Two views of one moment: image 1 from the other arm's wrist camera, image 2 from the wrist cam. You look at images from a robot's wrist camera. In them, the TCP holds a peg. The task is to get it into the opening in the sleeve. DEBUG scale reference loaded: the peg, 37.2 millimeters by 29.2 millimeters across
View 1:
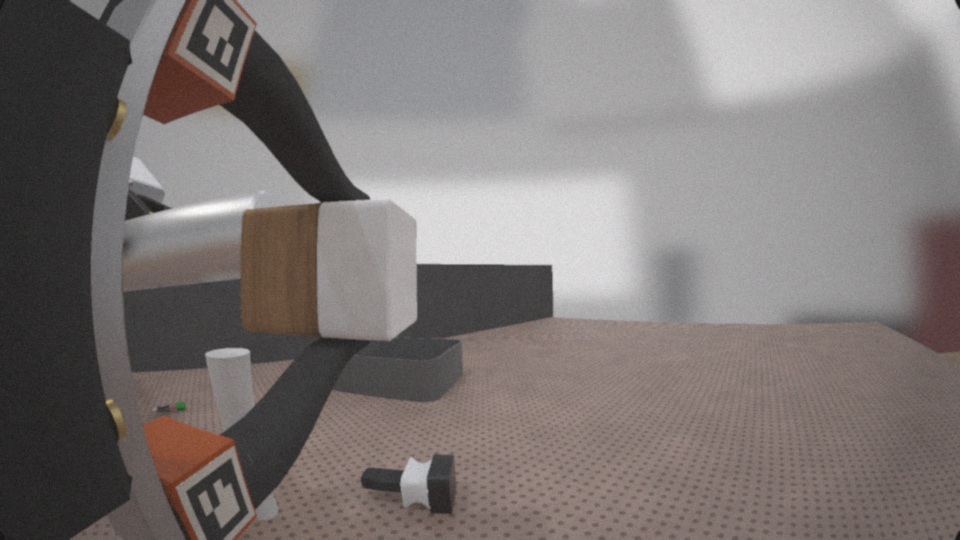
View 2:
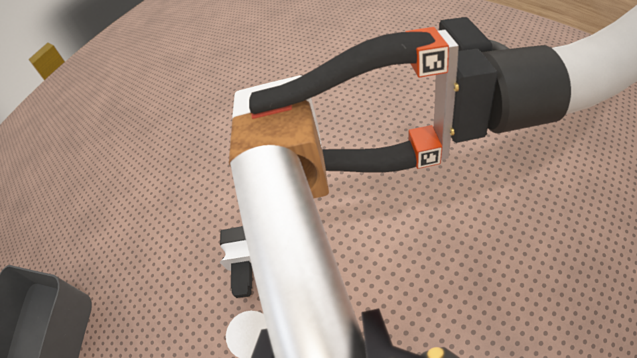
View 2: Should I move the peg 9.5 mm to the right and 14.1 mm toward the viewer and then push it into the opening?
No. That move goes the wrong way. Tilt the peg's tail end 11 deg to the left and 2 deg toward the viewer, pivoting on its tip. Move the peg 9.5 mm to the right and 14.1 mm away from the viewer. Then guide it straight in.
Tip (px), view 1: [269, 232]
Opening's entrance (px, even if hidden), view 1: [272, 270]
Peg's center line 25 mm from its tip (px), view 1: [223, 239]
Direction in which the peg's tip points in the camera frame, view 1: [0.98, -0.09, 0.17]
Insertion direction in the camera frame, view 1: [1.00, 0.00, -0.01]
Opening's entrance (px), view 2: [281, 179]
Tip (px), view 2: [262, 171]
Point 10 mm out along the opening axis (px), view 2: [282, 194]
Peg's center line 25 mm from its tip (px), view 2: [274, 214]
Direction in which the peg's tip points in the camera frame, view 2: [-0.28, -0.77, 0.57]
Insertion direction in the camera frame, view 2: [-0.10, -0.77, 0.64]
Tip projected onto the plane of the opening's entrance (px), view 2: [262, 161]
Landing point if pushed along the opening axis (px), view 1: [280, 232]
